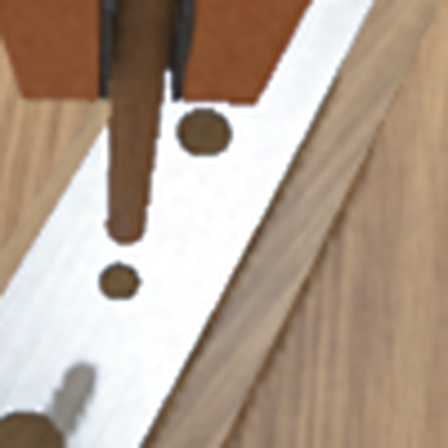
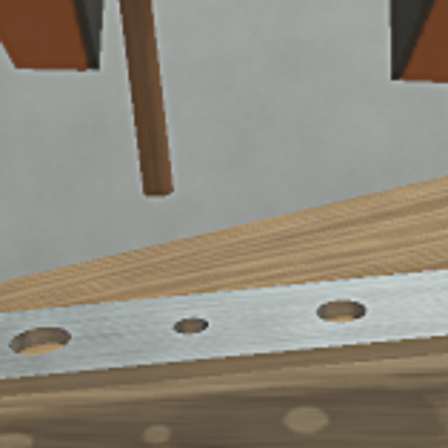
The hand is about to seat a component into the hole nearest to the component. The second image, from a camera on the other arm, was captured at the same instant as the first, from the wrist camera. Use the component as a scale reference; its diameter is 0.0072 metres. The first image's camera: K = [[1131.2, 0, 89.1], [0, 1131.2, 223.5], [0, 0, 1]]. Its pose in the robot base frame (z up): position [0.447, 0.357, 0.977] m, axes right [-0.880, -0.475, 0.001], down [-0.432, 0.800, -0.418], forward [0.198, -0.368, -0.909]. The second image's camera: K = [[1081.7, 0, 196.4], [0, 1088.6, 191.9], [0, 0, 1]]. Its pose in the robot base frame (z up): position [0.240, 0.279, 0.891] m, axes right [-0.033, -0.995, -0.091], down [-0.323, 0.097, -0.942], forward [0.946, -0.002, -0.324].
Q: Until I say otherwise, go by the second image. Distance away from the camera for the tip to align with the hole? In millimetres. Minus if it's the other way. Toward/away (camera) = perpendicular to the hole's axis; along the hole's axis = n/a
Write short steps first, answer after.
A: The second image: tip at (158,191), hole at (190,325)
The first image: tip at (126,227), hole at (119,281)
Let g be the gap along the axis, d the offset away from the second image's camera, and s the offset to the right in the second image
s ≈ -4.3 mm
In the second image it looks 31.3 mm out along the axis: 0.9 g + 0.44 d = 31.3
In the first image it looks 0.4 mm across the axis (right is positive): -0.92 d + 0.39 s = 0.4
Solving: g = 35.9 mm, d = -2.3 mm
Final answer: 2.3
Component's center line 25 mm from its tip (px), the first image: (132,156)
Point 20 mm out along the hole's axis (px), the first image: (122,239)
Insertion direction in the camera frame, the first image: [0.00, 0.42, 0.91]
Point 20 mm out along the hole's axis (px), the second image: (183,250)
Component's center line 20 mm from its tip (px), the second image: (148,108)
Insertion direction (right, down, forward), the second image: [0.09, 0.94, 0.32]
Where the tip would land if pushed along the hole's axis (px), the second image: (173,331)
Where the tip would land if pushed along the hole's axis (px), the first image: (120,305)
